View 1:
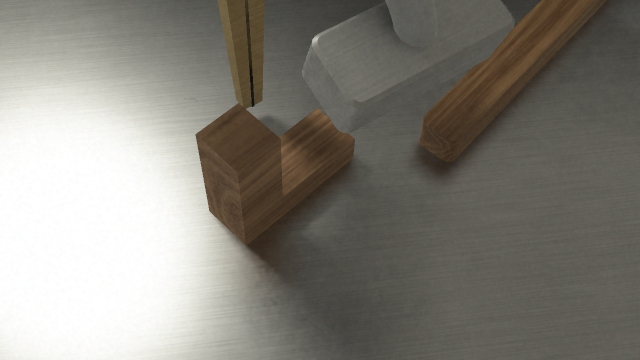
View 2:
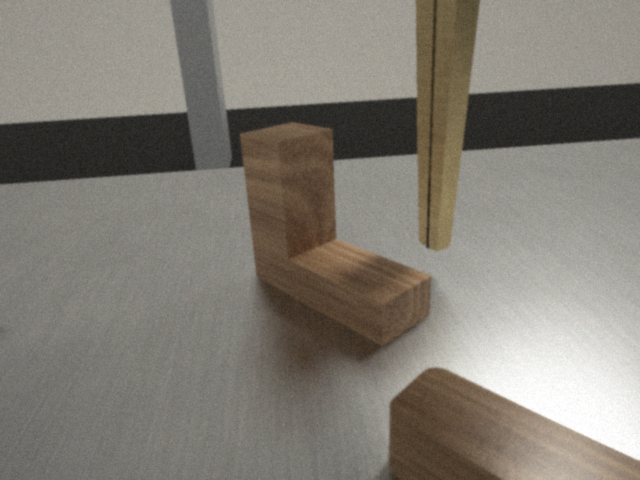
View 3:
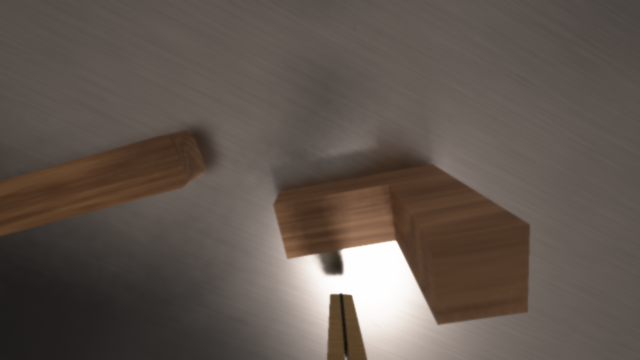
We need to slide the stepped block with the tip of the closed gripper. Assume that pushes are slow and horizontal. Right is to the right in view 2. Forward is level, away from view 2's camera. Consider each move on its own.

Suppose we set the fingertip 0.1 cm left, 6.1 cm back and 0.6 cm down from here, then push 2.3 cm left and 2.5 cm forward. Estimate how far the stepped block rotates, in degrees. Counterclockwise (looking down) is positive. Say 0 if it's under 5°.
0

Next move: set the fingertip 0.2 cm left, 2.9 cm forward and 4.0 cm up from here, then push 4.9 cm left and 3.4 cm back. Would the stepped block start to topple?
Yes.

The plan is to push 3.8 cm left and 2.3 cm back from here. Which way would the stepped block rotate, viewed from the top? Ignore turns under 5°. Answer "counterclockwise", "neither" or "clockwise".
clockwise

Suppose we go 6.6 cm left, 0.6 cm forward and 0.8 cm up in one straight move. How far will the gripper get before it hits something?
About 3.7 cm

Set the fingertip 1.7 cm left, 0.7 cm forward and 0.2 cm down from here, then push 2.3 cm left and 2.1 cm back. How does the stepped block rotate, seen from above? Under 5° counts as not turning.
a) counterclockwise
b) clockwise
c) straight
b
